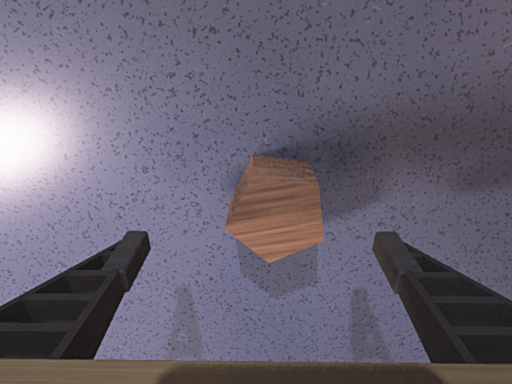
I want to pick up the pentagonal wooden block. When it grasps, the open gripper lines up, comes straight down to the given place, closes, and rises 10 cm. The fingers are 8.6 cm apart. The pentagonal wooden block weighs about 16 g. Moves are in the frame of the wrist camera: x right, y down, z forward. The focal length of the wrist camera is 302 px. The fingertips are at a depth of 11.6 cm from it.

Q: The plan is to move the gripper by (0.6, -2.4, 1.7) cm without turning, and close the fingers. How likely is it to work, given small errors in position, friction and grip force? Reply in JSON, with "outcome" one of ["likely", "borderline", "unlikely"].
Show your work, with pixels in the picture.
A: Open fingertips: (177, 179) and (372, 180)
Their height above the table: 0.5 cm
Way in: clear.
The fingers overlap it by 1.9 cm from their tips.
Width at the pads: 3.2 cm
Once gripped, the pads press on it about 20° from head-on.
Weight: about 16 g
Center of mass: (276, 206), 0.9 cm horizontally from the middle of where it's gripped
The pads can hold that.
Answer: {"outcome": "likely"}

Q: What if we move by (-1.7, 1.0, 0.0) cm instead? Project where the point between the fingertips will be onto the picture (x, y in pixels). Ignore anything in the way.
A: (216, 266)

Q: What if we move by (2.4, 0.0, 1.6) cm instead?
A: (314, 234)

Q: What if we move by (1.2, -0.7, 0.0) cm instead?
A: (292, 223)
